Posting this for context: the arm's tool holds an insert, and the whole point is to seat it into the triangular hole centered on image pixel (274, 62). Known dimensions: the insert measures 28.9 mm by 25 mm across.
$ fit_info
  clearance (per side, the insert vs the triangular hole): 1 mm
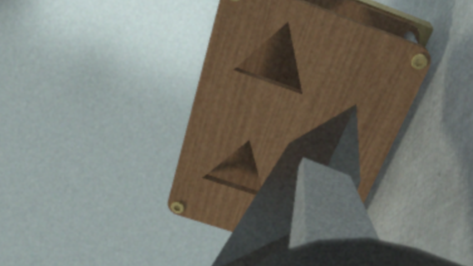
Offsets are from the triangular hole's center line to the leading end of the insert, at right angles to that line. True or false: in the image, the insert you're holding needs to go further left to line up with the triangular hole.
True
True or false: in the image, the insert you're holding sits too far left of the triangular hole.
False
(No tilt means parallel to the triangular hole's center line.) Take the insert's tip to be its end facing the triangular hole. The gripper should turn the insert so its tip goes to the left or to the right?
So the tip goes to the left.
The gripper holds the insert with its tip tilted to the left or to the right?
The tip is tilted to the right.
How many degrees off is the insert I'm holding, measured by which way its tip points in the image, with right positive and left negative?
12°
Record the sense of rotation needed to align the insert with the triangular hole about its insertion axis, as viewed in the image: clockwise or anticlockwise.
anticlockwise
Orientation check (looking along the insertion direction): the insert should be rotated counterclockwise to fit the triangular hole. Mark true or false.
True
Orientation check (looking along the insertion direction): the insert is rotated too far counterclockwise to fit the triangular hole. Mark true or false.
False
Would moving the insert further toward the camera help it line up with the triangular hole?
Yes
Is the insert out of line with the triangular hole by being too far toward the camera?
No
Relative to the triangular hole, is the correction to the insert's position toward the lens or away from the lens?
Toward the lens
